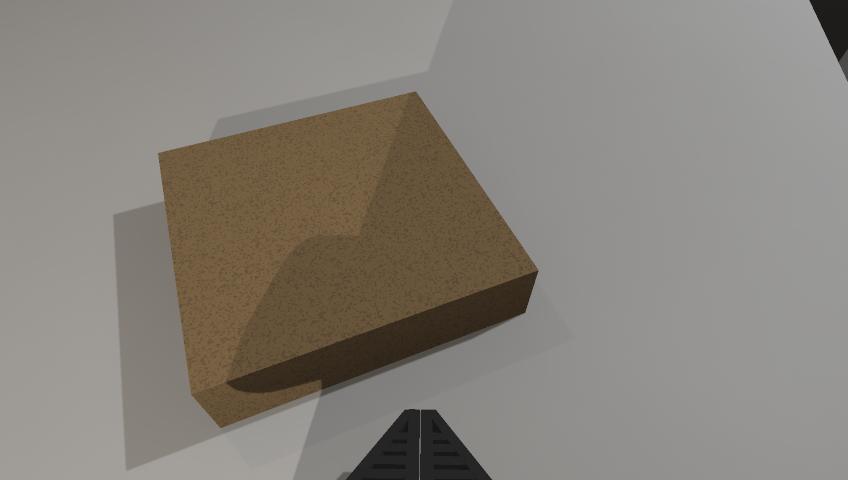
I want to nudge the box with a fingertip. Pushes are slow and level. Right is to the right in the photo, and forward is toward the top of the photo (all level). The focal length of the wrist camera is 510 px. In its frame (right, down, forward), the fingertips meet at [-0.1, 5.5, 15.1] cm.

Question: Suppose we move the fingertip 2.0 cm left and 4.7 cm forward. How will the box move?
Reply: It slides along with almost no turn.

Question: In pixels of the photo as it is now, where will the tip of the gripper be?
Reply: [363, 291]

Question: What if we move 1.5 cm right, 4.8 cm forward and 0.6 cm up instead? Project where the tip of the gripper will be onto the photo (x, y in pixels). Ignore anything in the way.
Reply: [462, 279]

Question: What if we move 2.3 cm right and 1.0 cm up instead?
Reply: [501, 412]

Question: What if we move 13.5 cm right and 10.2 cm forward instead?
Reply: [739, 184]

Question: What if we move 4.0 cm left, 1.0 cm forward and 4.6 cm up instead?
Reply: [251, 312]
